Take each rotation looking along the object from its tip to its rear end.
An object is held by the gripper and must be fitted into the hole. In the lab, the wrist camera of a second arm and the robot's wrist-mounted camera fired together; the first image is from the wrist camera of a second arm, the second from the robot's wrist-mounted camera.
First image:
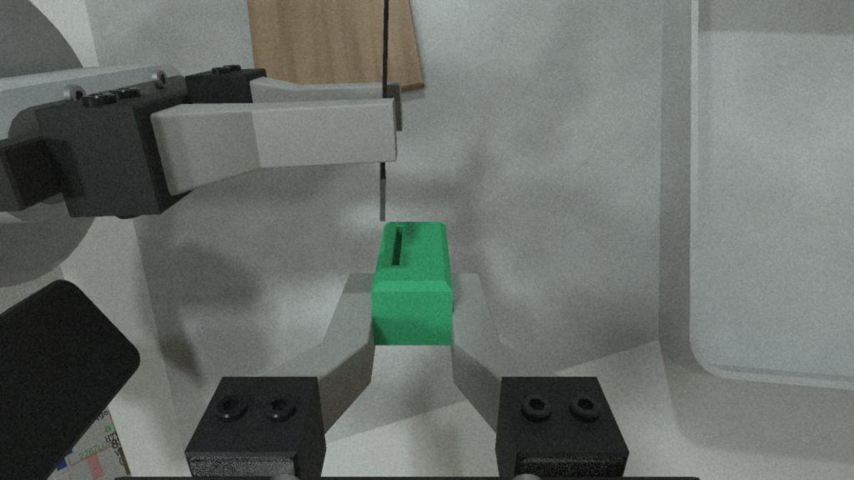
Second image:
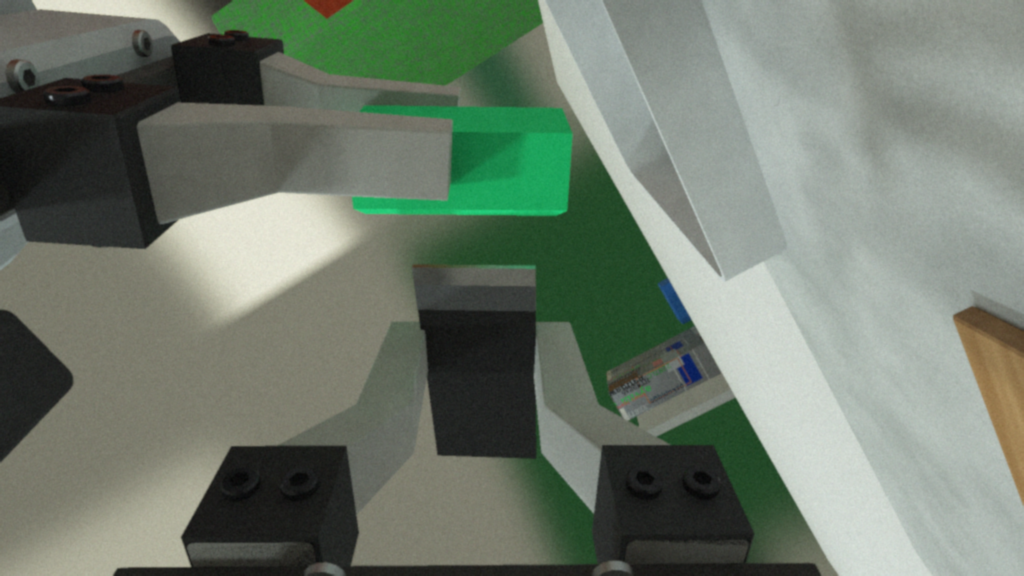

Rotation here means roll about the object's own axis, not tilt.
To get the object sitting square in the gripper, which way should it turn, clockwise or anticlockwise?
Anticlockwise
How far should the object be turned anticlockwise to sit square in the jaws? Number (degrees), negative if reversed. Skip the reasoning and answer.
4.9
